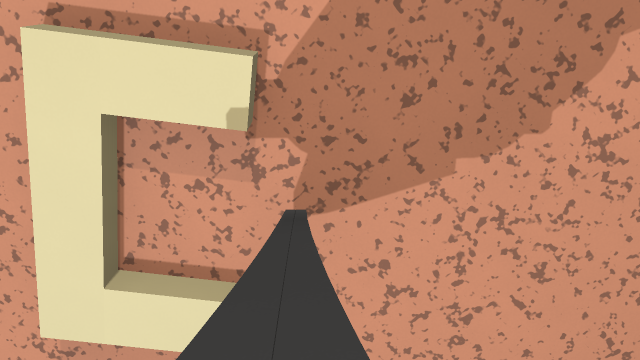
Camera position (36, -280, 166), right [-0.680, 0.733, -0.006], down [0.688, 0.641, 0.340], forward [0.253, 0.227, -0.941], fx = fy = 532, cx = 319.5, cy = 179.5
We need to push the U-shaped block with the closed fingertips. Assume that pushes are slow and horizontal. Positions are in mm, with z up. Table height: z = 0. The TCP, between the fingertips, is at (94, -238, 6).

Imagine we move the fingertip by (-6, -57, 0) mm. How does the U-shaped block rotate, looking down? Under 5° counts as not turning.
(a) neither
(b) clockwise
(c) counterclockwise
c
